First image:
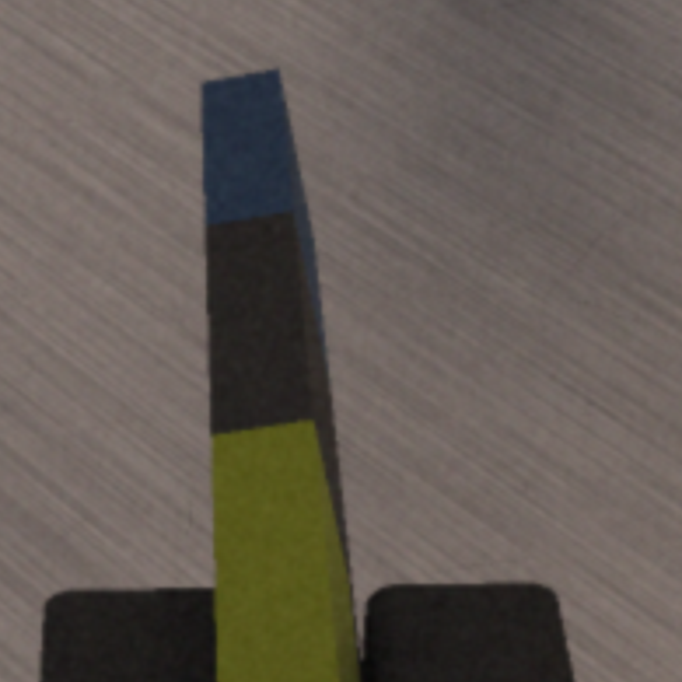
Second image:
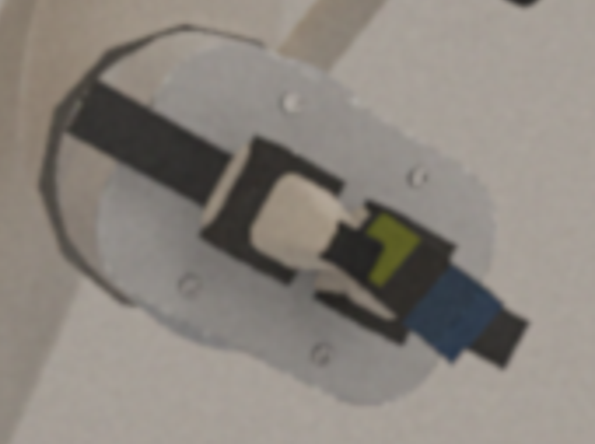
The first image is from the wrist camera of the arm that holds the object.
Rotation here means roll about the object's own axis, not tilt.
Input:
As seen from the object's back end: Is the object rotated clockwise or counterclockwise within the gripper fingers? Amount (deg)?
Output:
counterclockwise, 11°

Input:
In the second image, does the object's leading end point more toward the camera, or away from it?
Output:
toward

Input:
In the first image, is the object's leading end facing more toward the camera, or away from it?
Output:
away

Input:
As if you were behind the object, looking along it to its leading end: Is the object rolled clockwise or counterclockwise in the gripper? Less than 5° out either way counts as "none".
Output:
counterclockwise

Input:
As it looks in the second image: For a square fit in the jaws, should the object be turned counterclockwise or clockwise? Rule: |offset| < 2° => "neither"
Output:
counterclockwise

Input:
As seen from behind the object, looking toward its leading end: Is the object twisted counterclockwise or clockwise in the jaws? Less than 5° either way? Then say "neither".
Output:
counterclockwise
